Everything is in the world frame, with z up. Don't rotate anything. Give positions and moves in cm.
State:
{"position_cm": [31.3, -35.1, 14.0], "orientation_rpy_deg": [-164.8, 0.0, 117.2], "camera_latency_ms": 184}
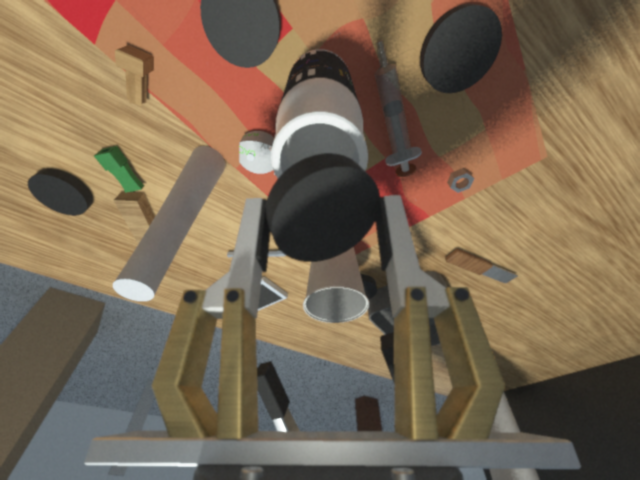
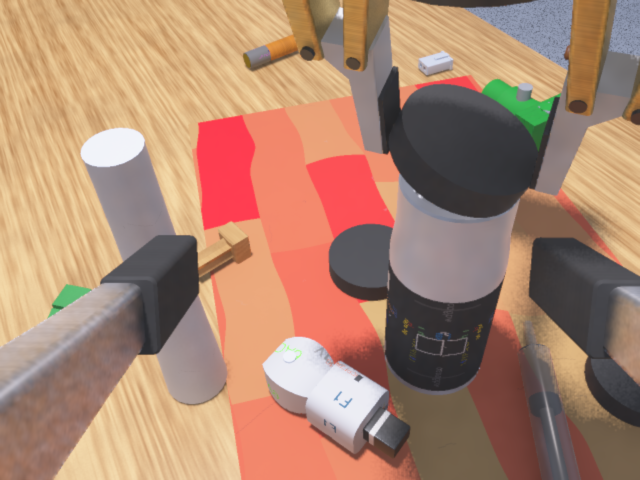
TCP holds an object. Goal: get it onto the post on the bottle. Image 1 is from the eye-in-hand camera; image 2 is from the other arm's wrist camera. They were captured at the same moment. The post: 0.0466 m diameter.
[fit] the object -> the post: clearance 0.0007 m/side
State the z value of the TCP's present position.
14.0

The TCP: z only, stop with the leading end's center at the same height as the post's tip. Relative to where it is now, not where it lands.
[0.0, 0.0, -1.8]
